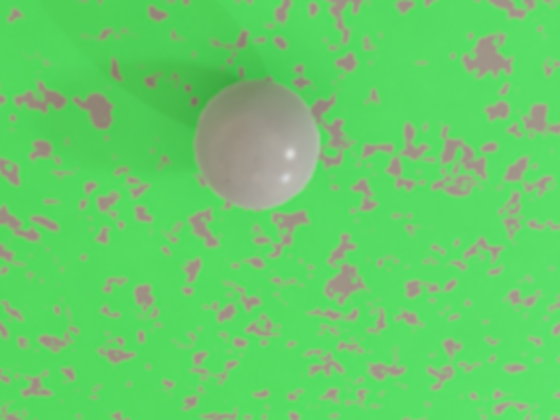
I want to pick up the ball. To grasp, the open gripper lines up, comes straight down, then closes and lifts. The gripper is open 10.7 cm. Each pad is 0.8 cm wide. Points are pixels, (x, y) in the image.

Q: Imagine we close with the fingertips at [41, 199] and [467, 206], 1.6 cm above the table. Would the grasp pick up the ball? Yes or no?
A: No
